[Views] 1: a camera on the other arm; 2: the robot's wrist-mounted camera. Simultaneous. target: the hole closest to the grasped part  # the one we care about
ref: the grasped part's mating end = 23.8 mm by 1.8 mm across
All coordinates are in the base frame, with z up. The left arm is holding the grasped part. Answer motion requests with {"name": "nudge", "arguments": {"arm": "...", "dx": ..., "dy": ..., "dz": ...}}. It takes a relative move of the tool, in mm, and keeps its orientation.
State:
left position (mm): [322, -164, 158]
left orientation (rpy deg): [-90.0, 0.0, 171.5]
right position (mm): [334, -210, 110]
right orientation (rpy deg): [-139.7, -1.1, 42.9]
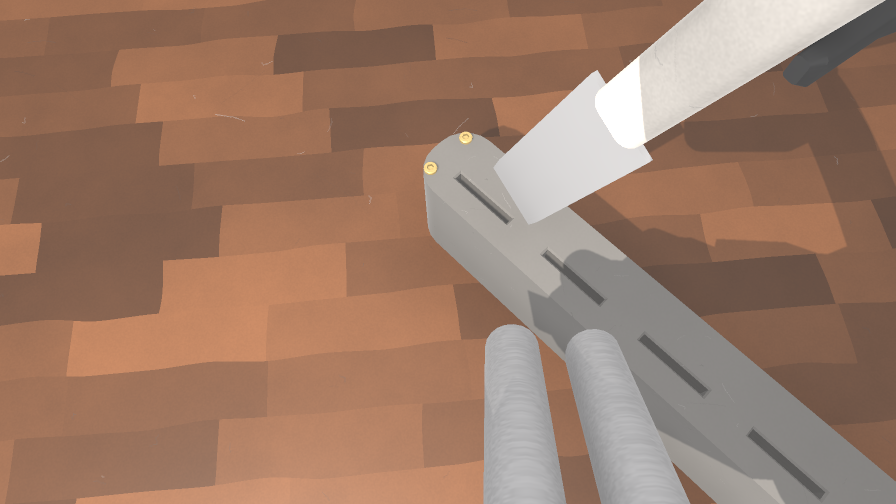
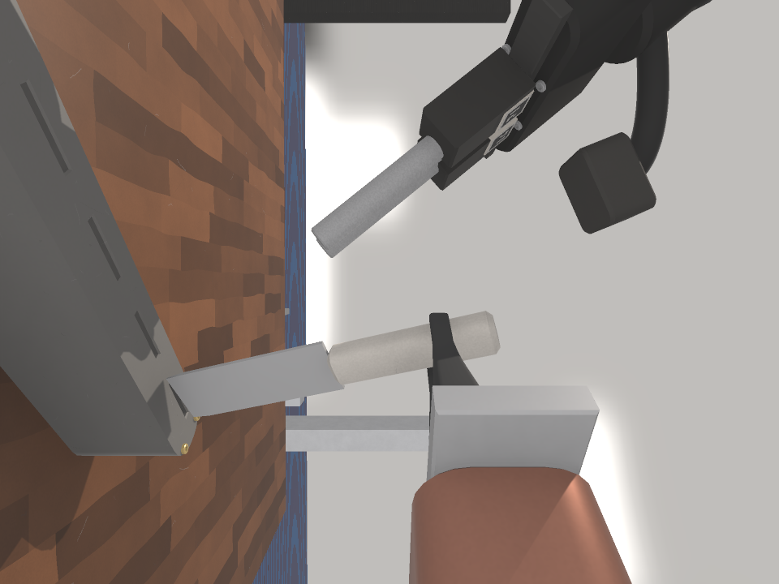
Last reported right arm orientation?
[-139.7, -1.1, 42.9]
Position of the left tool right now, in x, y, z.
[322, -164, 158]
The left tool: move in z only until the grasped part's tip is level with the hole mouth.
{"name": "nudge", "arguments": {"arm": "left", "dx": 0, "dy": 0, "dz": -5}}
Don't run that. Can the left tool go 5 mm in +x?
{"name": "nudge", "arguments": {"arm": "left", "dx": 5, "dy": 0, "dz": 0}}
